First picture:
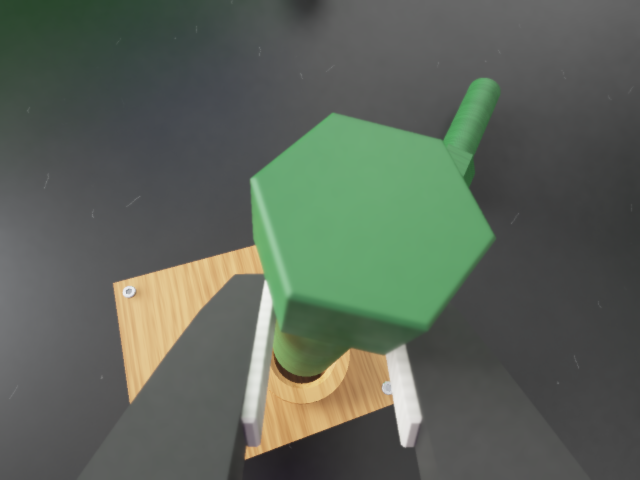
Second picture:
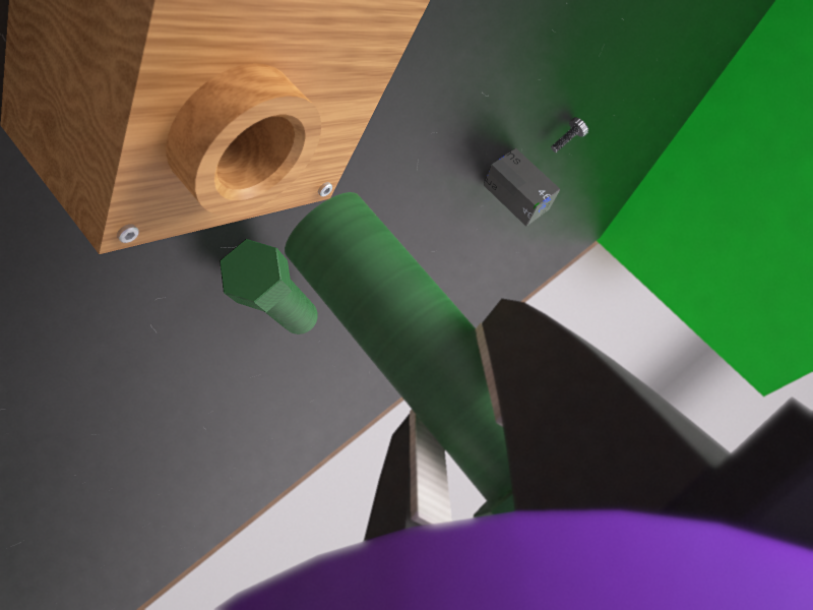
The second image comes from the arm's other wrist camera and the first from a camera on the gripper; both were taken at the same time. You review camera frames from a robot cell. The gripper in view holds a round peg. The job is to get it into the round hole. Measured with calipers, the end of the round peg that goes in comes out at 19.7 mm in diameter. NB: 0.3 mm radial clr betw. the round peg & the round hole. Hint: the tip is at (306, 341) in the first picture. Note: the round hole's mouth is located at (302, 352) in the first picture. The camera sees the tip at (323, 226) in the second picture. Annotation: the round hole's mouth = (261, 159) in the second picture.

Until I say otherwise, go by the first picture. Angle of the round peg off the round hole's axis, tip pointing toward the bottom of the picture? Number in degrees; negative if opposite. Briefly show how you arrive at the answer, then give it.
Tip at (306, 341)
50 mm back along its center line: (333, 288)
If it were straight, that would be at (320, 294)
The difference has a component of 6.2 px toward the top of the picture
At about 5.39 px/mm, that's 6.2 / 5.39 = 1.2 mm
Its rear end leans asin(1.2 / 50) = 1° that way, so its tip points toward the bottom of the picture
Answer: 1
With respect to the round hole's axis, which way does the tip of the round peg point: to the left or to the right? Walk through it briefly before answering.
Tip at (306, 341)
50 mm back along its center line: (333, 288)
If it were straight, that would be at (320, 294)
The difference has a component of 13.1 px to the right
At about 5.54 px/mm, that's 13.1 / 5.54 = 2.4 mm
Its rear end leans asin(2.4 / 50) = 3° that way, so its tip points to the left
Answer: left
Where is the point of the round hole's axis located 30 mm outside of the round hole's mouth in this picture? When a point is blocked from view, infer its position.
(307, 336)
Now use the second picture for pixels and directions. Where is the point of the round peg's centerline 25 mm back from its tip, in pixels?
(399, 316)
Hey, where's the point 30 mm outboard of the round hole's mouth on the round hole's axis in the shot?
(348, 254)
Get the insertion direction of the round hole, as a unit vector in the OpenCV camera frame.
[-0.65, -0.71, 0.27]
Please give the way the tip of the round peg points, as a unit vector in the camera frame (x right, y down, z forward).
[-0.63, -0.74, 0.23]
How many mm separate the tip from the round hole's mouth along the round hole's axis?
21.6 mm
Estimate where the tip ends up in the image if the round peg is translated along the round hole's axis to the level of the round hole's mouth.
(261, 159)
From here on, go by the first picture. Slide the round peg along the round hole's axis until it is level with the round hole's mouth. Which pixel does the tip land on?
(302, 352)
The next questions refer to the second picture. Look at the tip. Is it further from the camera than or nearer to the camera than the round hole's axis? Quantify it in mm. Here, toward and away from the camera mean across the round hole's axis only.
0.1 mm further
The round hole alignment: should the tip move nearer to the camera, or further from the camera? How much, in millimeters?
0.1 mm nearer
